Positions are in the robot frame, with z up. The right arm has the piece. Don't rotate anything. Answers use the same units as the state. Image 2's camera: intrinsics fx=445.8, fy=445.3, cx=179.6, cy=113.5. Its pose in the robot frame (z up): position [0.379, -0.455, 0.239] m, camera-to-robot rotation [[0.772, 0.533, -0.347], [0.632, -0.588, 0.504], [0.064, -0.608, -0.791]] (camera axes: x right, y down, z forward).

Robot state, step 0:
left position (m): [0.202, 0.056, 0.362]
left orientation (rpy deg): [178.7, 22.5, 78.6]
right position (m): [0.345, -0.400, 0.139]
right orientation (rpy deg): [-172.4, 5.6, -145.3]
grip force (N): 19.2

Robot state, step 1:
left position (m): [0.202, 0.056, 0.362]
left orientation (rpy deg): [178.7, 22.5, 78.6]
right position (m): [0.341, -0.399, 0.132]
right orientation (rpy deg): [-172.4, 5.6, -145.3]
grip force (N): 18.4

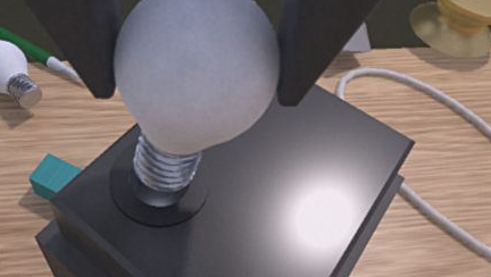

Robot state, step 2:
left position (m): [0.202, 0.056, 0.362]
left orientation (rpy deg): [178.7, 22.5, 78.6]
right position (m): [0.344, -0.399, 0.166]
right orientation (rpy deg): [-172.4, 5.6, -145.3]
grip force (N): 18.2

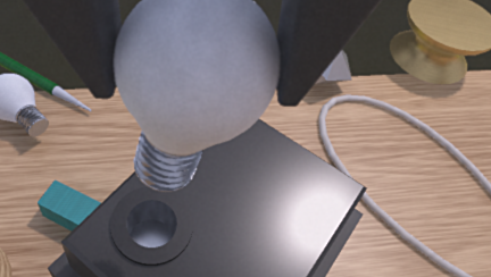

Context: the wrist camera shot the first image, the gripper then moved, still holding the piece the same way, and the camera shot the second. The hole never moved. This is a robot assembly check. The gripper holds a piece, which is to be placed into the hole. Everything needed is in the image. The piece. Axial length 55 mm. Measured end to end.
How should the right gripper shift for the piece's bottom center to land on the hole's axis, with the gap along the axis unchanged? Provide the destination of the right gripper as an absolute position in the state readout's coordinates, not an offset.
[0.341, -0.399, 0.166]

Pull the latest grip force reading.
18.2 N
